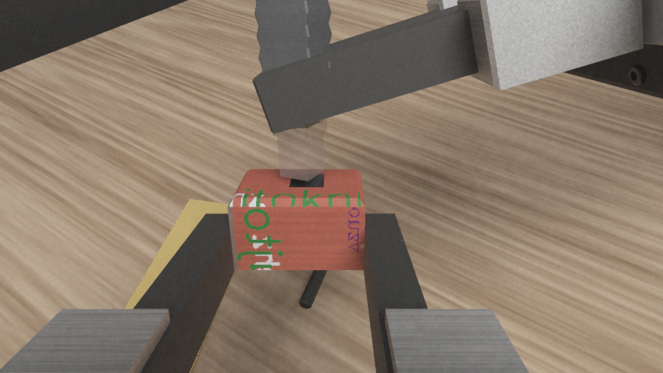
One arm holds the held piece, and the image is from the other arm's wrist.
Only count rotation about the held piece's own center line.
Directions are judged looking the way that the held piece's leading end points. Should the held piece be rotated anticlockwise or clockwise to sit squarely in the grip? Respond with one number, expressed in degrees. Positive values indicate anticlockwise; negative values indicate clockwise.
27
